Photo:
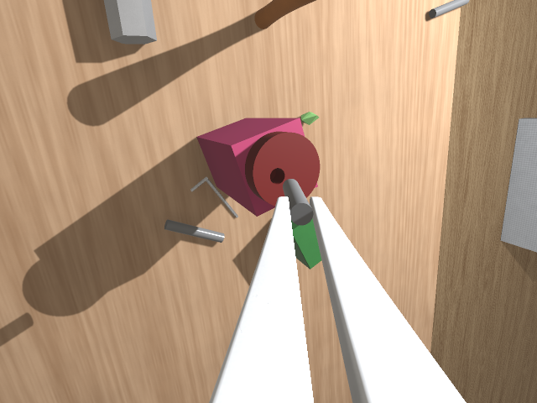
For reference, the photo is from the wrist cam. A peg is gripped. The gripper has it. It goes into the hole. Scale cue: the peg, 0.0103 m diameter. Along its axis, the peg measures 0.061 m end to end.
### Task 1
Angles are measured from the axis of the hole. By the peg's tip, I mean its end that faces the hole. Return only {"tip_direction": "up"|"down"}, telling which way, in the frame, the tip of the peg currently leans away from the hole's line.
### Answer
{"tip_direction": "up"}
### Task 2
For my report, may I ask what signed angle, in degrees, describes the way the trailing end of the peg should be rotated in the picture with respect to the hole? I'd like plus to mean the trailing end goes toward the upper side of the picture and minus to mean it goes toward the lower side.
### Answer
+8.5°
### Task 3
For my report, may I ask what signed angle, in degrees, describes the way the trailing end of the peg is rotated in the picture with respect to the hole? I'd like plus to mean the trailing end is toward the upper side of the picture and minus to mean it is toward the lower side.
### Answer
-8.5°
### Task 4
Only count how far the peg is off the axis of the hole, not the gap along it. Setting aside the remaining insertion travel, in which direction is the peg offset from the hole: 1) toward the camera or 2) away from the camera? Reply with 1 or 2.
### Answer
2
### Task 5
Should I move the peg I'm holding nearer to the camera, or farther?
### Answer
I should move it nearer.
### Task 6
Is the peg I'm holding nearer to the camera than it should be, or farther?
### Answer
It's farther than it should be.
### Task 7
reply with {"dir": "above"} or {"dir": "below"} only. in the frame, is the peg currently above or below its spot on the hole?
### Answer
{"dir": "below"}
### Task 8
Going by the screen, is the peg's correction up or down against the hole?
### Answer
The correction is up on the screen.
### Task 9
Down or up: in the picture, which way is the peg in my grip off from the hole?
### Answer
down
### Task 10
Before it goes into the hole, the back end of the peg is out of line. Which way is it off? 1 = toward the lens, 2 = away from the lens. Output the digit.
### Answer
1
